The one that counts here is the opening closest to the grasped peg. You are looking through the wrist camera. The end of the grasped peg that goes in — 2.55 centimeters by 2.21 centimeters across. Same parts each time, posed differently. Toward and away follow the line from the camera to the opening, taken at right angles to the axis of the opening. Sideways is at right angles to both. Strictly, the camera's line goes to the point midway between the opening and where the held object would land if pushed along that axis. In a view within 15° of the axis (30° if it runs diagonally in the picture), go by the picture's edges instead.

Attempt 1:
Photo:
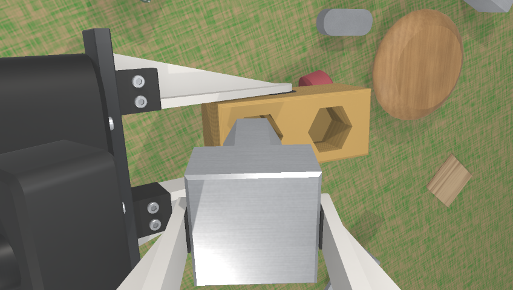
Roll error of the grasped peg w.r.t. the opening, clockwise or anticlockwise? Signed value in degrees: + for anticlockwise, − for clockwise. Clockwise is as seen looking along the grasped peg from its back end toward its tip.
0
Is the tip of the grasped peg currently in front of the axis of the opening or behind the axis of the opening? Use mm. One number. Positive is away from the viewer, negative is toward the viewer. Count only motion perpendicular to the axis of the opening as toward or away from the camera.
-6.1

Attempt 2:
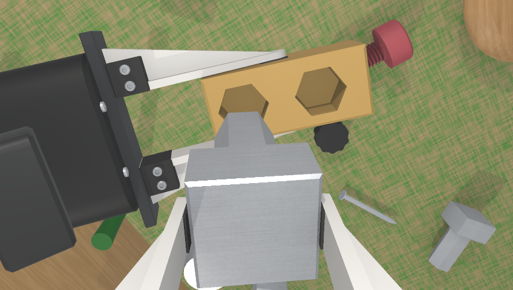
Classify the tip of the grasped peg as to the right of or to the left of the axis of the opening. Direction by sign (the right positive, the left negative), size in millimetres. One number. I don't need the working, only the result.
0.8
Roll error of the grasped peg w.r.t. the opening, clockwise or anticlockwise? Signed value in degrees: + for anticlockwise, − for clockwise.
-10
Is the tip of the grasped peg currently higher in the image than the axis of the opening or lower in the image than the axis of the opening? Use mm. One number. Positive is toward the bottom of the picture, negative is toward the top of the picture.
5.5

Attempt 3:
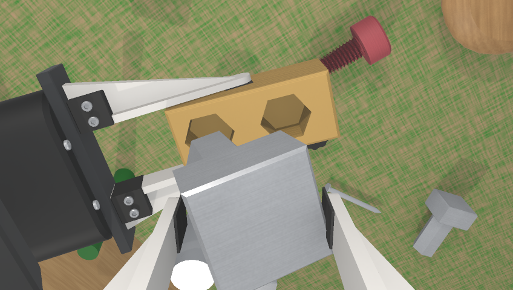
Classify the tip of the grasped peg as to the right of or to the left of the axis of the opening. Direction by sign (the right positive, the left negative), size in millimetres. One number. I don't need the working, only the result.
3.6
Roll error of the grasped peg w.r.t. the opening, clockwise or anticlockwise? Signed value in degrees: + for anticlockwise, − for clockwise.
1
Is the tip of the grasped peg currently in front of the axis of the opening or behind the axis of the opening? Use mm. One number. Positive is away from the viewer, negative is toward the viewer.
-1.7

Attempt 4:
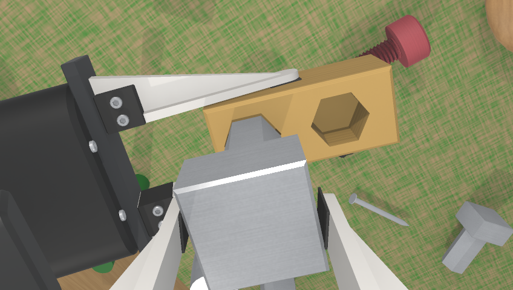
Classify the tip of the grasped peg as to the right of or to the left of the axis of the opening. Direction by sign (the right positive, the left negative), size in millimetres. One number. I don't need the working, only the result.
0.0
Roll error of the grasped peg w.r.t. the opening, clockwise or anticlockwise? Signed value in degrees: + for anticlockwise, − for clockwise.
0
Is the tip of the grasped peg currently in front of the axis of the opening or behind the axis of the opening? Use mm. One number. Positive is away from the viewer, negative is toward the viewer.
0.2
